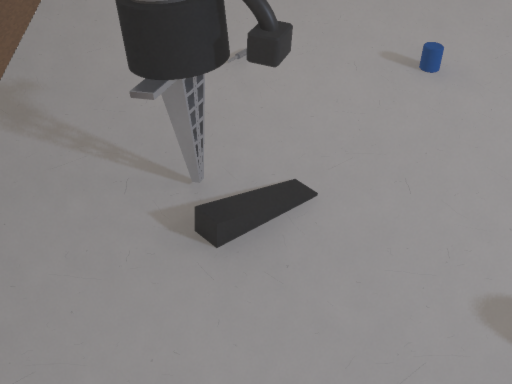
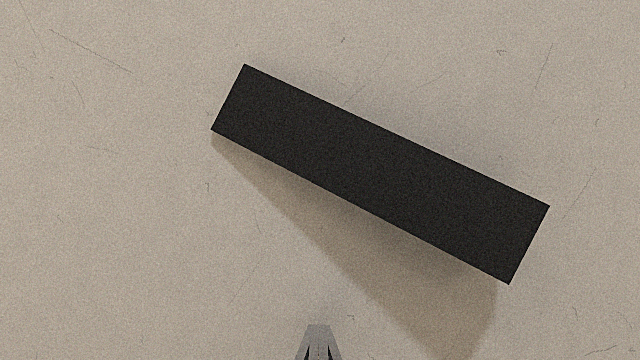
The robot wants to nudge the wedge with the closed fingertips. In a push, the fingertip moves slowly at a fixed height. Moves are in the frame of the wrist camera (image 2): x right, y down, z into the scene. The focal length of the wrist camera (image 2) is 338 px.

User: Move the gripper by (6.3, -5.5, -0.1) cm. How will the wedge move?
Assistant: It slides, and turns counterclockwise by about 30° (seen from above).

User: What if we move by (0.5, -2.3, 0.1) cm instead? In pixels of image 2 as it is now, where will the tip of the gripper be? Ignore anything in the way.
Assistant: (333, 272)
